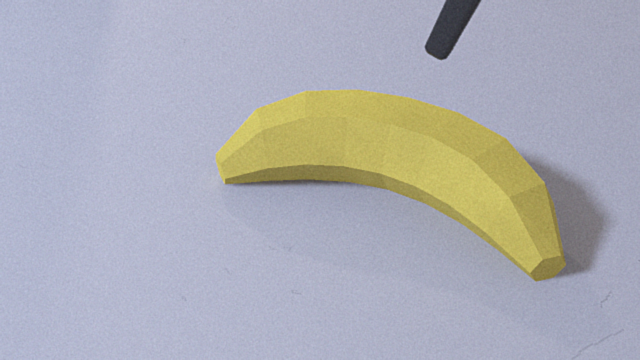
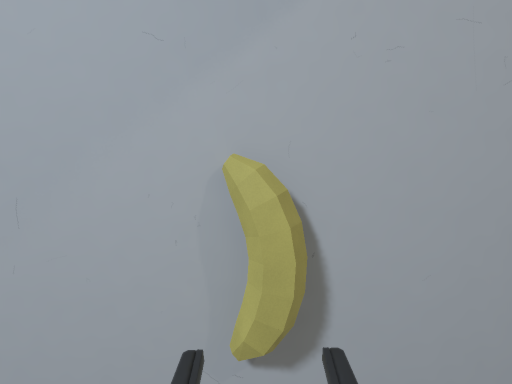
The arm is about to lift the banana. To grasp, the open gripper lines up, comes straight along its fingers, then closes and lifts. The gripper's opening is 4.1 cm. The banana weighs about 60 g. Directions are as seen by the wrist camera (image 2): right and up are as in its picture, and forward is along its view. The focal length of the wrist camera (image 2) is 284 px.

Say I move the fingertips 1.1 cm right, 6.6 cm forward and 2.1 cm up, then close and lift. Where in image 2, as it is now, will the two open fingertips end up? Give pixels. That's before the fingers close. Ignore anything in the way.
(243, 253) and (314, 252)

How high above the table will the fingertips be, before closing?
0.6 cm

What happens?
It's held firmly, and lifts cleanly.

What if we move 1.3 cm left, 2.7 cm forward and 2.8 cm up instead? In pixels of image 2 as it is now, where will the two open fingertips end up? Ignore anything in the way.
(186, 257) and (279, 255)

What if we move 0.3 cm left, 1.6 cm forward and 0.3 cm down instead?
(203, 339) and (305, 337)
